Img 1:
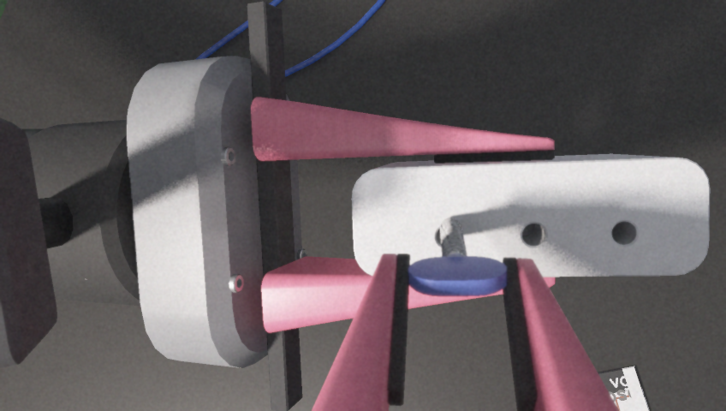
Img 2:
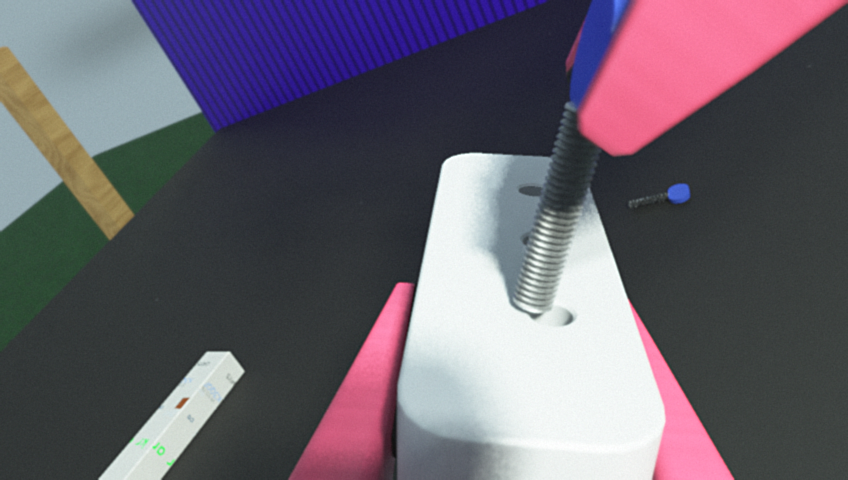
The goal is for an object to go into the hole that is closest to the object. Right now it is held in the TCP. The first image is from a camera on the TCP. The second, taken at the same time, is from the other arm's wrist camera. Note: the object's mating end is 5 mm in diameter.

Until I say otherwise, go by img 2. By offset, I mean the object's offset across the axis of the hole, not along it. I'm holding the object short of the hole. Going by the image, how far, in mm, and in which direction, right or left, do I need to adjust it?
2.3 mm, right

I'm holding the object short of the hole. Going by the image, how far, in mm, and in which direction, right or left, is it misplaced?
2.3 mm, left

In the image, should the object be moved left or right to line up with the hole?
Right

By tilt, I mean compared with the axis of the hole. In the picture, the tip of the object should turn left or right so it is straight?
right

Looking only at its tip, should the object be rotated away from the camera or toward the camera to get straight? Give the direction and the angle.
Away from the camera, 3°

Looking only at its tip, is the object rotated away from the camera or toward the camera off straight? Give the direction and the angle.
Toward the camera, 3°
